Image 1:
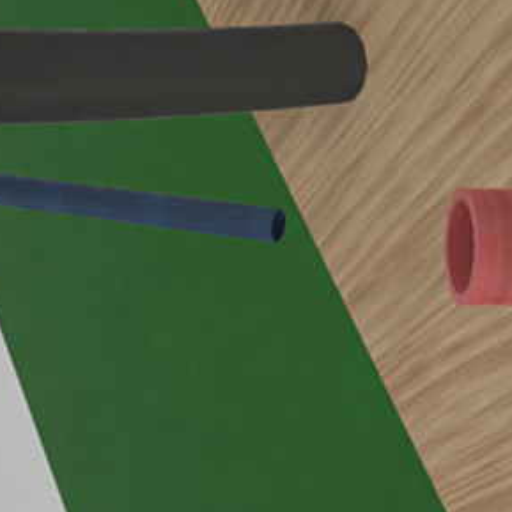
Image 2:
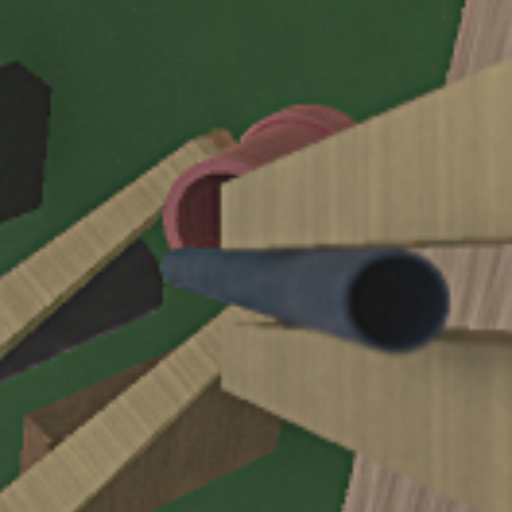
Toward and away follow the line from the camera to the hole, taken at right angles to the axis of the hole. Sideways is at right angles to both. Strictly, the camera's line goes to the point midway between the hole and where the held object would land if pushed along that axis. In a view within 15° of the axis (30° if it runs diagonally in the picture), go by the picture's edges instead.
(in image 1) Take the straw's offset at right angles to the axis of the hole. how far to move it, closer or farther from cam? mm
closer, 4.3 mm
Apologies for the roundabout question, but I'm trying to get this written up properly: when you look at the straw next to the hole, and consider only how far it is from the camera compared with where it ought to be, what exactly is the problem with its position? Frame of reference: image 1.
It's too far from the camera
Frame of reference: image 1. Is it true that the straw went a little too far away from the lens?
Yes
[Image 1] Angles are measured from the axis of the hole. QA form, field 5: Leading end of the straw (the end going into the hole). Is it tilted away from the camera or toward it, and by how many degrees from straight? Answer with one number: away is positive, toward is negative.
-29°
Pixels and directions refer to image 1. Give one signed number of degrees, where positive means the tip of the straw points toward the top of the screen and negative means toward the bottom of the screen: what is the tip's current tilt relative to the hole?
-6
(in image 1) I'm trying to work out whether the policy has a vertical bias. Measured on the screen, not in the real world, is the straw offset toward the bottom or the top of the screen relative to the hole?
Top
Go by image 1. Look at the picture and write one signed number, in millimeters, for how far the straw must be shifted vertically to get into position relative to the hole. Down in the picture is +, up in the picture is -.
+3.1 mm
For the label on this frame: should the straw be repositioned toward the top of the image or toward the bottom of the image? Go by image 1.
Bottom
